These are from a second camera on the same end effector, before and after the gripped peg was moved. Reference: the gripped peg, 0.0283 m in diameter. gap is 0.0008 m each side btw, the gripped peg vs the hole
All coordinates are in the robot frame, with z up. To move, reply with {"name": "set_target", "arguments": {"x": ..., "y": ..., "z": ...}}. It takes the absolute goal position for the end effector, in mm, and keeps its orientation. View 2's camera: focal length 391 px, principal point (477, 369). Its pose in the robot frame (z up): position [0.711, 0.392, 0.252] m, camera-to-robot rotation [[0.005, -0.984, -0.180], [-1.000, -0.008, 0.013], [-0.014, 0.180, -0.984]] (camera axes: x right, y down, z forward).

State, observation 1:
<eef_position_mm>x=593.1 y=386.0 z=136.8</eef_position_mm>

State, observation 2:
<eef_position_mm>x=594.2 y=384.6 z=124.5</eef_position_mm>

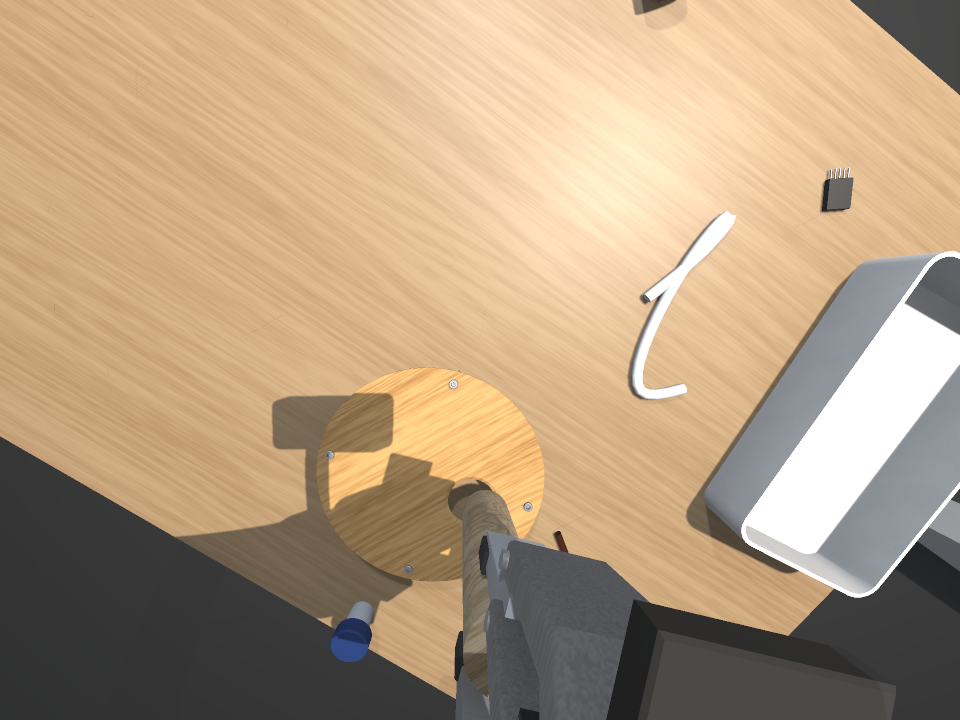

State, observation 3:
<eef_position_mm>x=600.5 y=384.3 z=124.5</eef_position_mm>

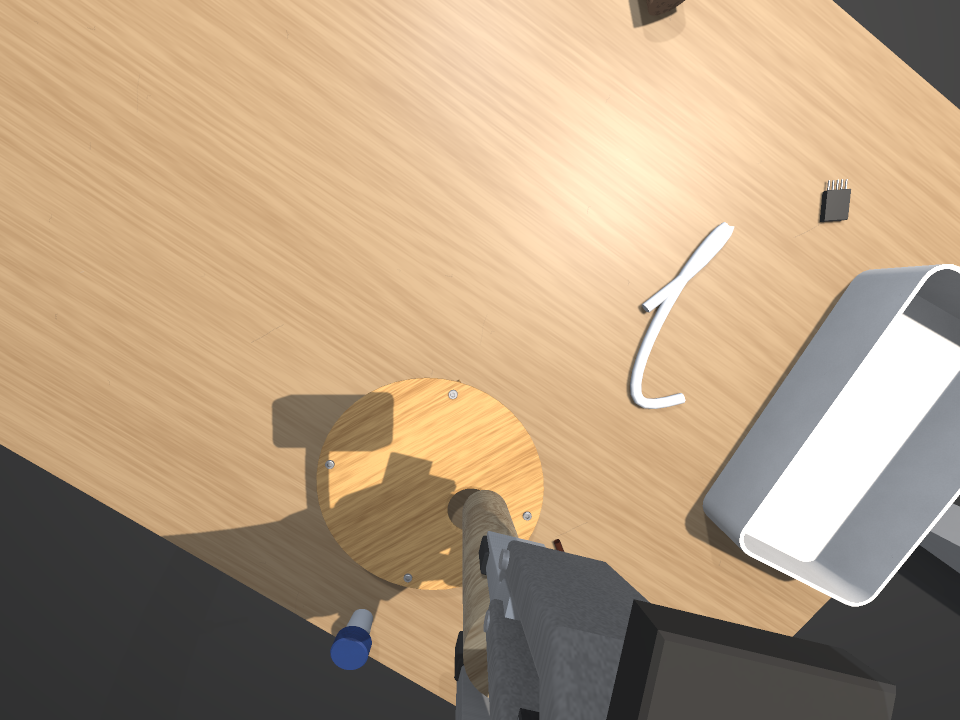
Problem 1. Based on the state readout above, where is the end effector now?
x=600.5 y=384.3 z=124.5
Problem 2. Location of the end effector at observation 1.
x=593.1 y=386.0 z=136.8
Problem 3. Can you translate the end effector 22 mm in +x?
{"name": "set_target", "arguments": {"x": 622.5, "y": 384.3, "z": 124.5}}
